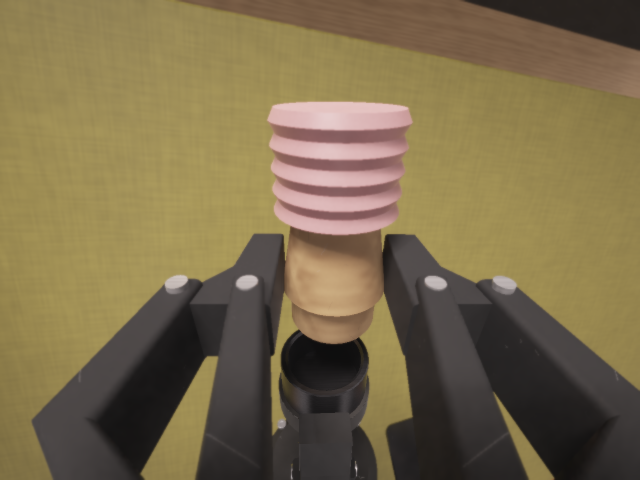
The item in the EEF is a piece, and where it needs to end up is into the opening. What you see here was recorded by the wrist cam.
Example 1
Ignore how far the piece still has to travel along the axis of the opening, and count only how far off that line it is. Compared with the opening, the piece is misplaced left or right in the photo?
Right
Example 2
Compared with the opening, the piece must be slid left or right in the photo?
Left
